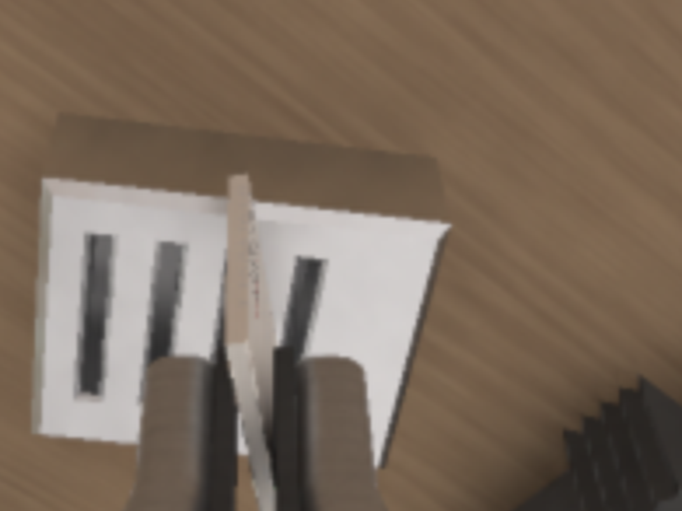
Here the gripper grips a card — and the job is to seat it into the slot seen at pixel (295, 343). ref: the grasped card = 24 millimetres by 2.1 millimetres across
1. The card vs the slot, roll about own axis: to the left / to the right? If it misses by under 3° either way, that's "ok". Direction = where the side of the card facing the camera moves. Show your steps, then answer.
Across its leading end, its midline runs from (245, 266) to (263, 263)
Matched to the slot, that would run from (245, 263) to (263, 265)
So it's rolled about 16° to the left
Final answer: Left
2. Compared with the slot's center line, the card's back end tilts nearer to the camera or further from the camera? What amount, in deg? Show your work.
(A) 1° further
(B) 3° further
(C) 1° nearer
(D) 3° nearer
Leading end at (254, 264)
30 mm back along its center line: (256, 431)
If it were straight, that would be at (254, 443)
The difference has a component of 11.3 px nearer to the camera
At about 7.58 px/mm, that's 11.3 / 7.58 = 1.5 mm
Its back end leans asin(1.5 / 30) = 3° that way, so its leading end points further from the camera
Final answer: D
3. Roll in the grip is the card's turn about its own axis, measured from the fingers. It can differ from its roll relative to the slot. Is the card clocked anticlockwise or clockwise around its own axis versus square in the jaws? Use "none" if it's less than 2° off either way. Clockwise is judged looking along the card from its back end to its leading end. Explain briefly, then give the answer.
Across its leading end, its midline runs from (245, 266) to (263, 263)
Square in the fingers, that would run from (245, 264) to (263, 264)
So it's rolled about 9° anticlockwise
Final answer: Anticlockwise
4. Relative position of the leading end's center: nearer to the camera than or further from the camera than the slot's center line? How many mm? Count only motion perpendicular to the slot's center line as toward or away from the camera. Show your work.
Leading end at (254, 264), slot at (295, 343)
Gap along the axis ≈ 1.1 mm
Pushed straight in, it lands at (254, 259)
Its miss has a component of 84.7 px nearer to the camera
Scale that way ≈ 6.7 px/mm
Offset = 84.7 / 6.7 = 12.6 mm
Final answer: Nearer, 12.6 mm
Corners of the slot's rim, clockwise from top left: (301, 261), (322, 263), (291, 418), (271, 416)
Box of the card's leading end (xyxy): [228, 173, 278, 348]
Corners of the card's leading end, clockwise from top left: (228, 175), (247, 173), (278, 346), (261, 348)
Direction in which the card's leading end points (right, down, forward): [0.00, -0.56, 0.83]
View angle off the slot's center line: 39°
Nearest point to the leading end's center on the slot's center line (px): (296, 348)
